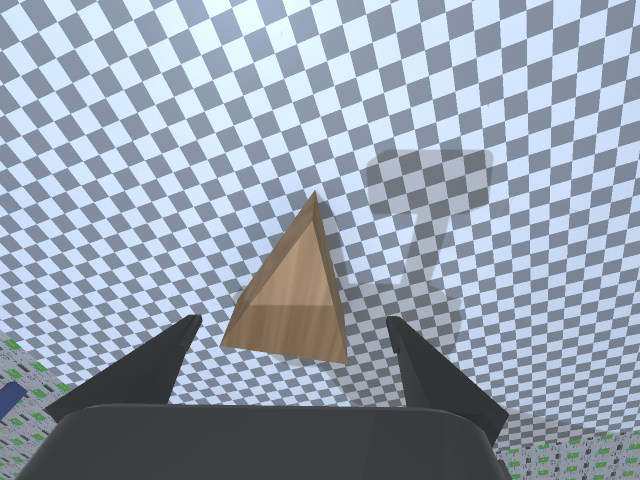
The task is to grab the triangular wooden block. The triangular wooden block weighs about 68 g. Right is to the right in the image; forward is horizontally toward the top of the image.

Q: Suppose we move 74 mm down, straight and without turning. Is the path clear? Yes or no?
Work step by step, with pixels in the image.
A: Path of the gripper's tip: (293, 317) to (303, 240)
Height above the table: 47 mm to -27 mm
After 48 mm, a finger hits the table at (375, 264).
Answer: No

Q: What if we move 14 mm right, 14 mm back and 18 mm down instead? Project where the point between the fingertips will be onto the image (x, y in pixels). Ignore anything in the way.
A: (324, 314)

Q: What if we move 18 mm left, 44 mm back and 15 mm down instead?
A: (267, 356)
